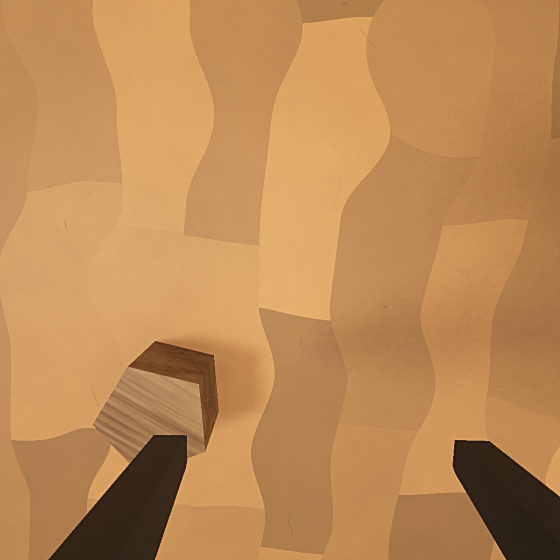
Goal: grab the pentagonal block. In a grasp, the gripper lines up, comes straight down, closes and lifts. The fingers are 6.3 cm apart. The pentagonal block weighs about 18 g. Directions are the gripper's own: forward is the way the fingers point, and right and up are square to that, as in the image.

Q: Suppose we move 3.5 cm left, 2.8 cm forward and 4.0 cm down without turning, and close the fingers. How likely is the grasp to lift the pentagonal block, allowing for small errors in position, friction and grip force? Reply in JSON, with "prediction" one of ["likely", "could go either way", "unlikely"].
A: {"prediction": "unlikely"}
